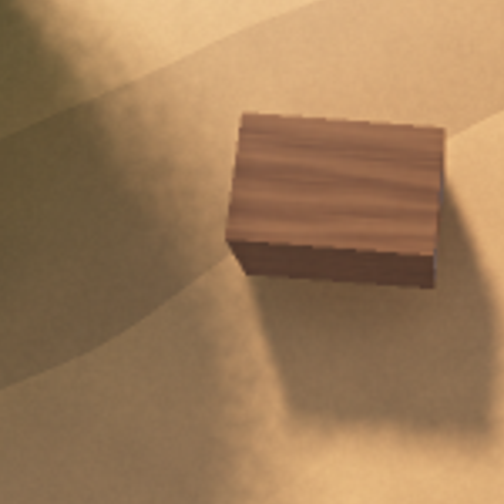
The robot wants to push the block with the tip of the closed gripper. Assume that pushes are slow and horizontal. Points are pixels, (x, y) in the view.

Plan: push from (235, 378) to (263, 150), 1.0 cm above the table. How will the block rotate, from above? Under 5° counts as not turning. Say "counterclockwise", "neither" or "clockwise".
clockwise
